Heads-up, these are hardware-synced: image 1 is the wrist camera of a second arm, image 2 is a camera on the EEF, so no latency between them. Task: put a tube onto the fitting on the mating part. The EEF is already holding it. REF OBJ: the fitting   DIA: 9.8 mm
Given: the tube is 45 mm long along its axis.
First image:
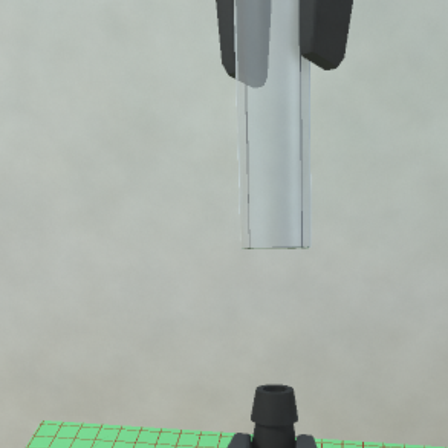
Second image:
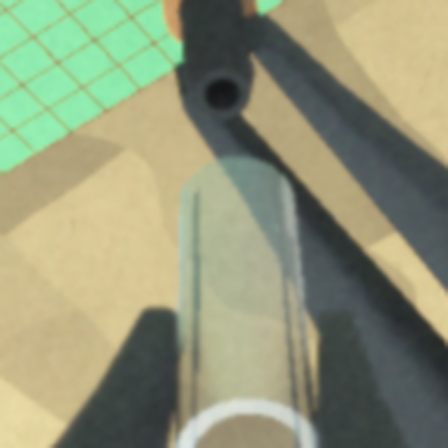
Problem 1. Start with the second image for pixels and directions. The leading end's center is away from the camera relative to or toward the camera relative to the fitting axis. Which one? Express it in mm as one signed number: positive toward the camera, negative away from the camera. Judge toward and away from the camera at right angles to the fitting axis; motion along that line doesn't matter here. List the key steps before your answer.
The second image: leading end at (236, 204), fitting at (222, 94)
The first image: leading end at (275, 248), fitting at (274, 389)
Let g be the gap along the axis, d the offset away from the second image's camera, and s the offset to the right in the second image
s ≈ -0.1 mm
In the second image it looks 13.1 mm out along the axis: 0.47 g + 0.88 d = 13.1
In the first image it looks 26.8 mm out along the axis: 0.97 g - 0.22 d - 0.13 s = 26.8
Solving: g = 27.6 mm, d = 0.1 mm
=> -0.1
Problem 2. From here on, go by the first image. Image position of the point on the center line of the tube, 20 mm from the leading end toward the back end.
(274, 136)
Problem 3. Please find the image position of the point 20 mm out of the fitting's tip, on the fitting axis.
(276, 288)
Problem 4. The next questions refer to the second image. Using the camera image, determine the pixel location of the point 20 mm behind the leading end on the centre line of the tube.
(240, 300)
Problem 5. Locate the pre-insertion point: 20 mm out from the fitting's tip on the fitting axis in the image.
(232, 170)
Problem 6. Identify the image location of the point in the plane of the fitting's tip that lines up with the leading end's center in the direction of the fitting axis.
(221, 95)
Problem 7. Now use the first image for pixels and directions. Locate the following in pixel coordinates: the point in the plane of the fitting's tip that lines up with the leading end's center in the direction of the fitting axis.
(274, 389)
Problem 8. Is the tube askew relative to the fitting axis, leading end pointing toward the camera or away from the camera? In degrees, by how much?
2° toward
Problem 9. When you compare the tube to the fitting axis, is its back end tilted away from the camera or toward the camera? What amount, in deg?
2° away
